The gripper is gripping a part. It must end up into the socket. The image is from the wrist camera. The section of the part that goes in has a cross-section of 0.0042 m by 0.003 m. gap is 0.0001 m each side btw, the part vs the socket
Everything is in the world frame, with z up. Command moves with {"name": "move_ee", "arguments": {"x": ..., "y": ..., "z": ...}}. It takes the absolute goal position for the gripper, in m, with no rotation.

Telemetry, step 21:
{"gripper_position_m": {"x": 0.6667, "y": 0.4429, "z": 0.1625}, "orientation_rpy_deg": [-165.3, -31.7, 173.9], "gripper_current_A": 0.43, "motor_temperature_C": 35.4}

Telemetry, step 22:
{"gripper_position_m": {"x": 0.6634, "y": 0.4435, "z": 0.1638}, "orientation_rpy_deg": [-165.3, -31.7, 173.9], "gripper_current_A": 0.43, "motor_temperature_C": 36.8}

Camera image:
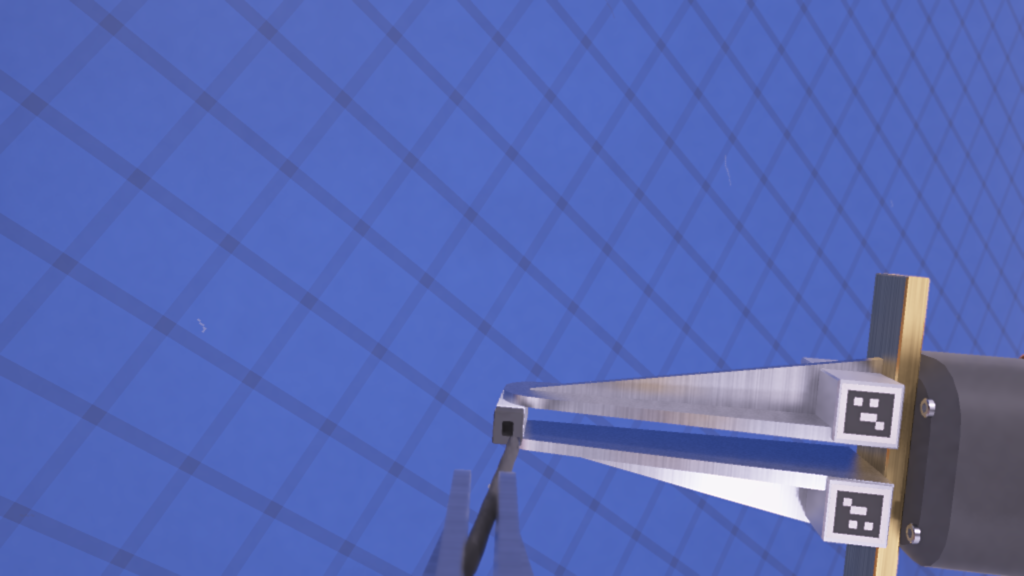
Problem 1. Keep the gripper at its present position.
{"name": "move_ee", "arguments": {"x": 0.6634, "y": 0.4435, "z": 0.1638}}
